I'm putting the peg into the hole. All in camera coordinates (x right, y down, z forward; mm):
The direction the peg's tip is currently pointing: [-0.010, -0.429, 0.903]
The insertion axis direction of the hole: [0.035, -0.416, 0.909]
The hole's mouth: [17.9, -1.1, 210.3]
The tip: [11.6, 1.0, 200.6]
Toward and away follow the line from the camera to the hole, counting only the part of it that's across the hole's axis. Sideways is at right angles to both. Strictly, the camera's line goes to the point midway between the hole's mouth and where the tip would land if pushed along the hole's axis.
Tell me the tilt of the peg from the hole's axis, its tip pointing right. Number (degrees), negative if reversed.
-2.5
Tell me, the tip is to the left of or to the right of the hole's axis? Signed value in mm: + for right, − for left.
-5.7
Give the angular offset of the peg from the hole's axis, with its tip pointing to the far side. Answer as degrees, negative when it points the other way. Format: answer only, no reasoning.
-1.0
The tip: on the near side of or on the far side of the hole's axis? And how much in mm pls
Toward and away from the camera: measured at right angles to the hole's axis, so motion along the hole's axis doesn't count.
2.7 mm to the near side
